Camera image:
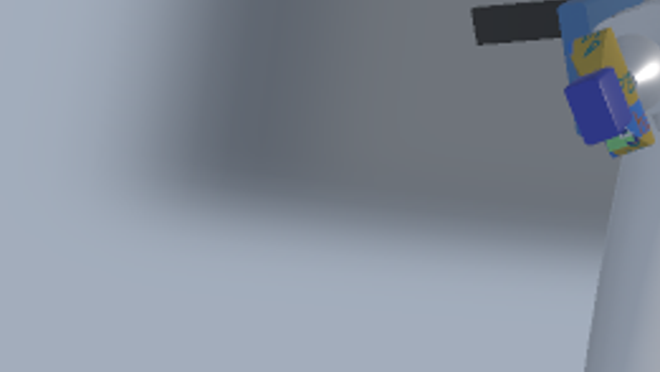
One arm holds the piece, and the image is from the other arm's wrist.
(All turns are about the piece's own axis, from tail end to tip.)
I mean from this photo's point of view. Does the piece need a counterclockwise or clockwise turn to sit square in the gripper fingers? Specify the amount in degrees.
Clockwise, 14°
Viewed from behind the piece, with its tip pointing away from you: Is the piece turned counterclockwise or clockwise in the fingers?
Clockwise
